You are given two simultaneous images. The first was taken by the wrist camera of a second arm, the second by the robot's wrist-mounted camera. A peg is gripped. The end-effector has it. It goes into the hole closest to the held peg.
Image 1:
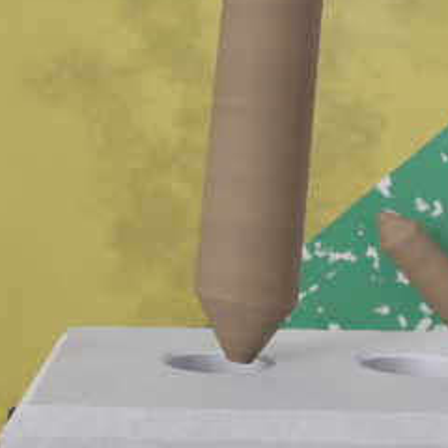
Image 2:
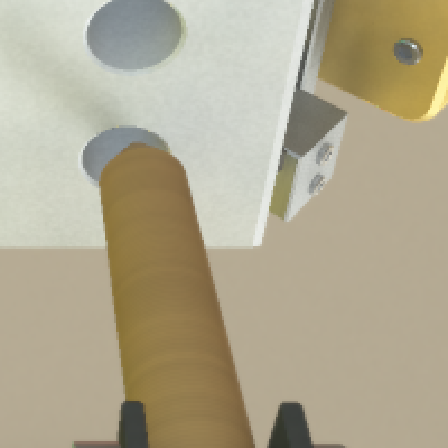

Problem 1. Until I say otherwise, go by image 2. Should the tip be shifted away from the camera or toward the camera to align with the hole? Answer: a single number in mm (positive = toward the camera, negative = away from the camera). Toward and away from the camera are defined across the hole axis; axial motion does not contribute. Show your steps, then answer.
Image 2: tip at [136, 149], hole at [124, 160]
Image 1: tip at [239, 360], hole at [216, 360]
Let g be the gap along the axis, d the offset away from image 2's camera, and s the offset to the right in image 2
s ≈ 1.9 mm
In image 2 it looks -1.3 mm out along the axis: 0.71 g + 0.7 d - 0.01 s = -1.3
In image 1 it looks 0.0 mm out along the axis: 0.98 g - 0.05 d - 0.19 s = 0.0
Solving: g = 0.3 mm, d = -2.1 mm
=> -2.1
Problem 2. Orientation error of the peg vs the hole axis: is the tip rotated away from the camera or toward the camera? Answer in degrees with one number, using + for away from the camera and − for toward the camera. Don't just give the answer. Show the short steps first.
If it were straight, the peg would be seen about 45° from end-on
It's seen about 39° from end-on
Its back end leans 45 - 39 = 6° toward the camera, so its tip points away from the camera
=> 6
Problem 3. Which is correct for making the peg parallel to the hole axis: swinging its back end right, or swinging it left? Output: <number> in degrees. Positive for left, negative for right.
1
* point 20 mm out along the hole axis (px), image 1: [214, 186]
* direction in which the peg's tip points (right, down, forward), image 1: [-0.11, 0.99, -0.12]
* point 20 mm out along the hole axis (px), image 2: [140, 272]
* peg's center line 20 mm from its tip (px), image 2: [155, 250]
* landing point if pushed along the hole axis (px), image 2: [136, 148]
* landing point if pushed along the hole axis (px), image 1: [239, 363]
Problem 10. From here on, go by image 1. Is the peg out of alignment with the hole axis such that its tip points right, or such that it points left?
left
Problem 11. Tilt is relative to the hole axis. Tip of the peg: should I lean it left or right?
Right.
